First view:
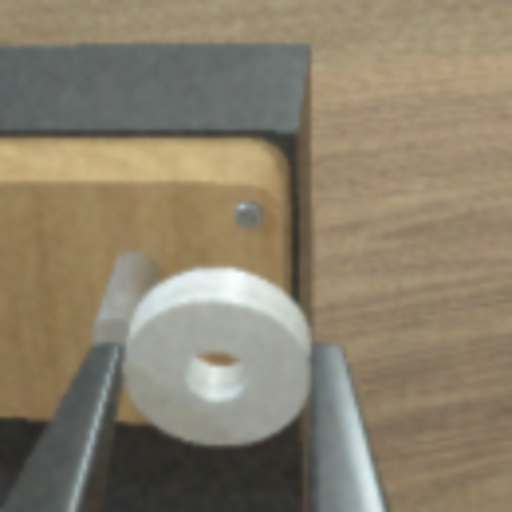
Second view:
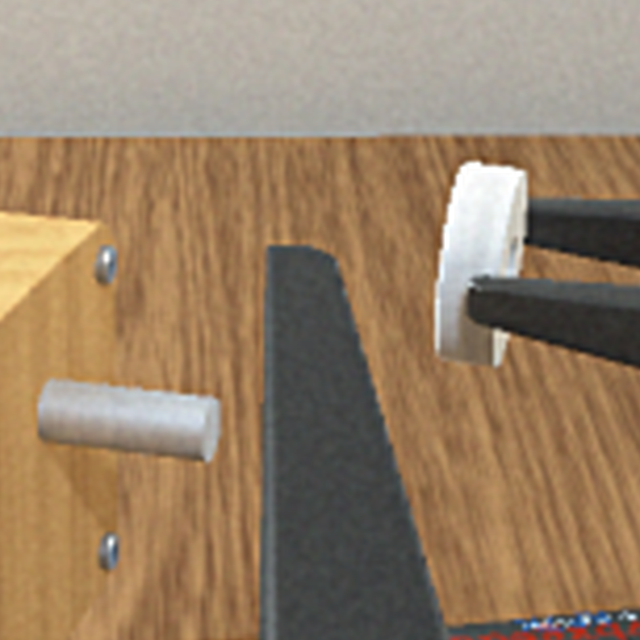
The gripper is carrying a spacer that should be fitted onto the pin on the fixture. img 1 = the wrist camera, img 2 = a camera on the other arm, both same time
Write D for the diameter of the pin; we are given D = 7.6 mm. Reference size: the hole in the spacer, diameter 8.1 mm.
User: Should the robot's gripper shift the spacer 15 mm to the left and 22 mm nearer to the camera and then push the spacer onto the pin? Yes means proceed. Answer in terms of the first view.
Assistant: No. That move goes the wrong way. Tilt the spacer's tail end 3° to the left and 2° nearer to the camera, pivoting on its leading end. Move the spacer 15 mm to the left and 22 mm further from the camera. Then guide it straight on.
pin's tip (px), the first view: (115, 337)
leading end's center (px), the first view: (220, 342)
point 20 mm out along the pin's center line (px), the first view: (89, 417)
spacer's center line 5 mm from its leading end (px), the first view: (217, 366)
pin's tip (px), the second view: (211, 430)
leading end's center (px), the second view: (452, 261)
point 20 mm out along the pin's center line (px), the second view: (379, 450)
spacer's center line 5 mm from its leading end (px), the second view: (494, 267)
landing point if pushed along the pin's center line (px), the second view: (259, 241)
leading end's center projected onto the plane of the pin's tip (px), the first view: (238, 249)
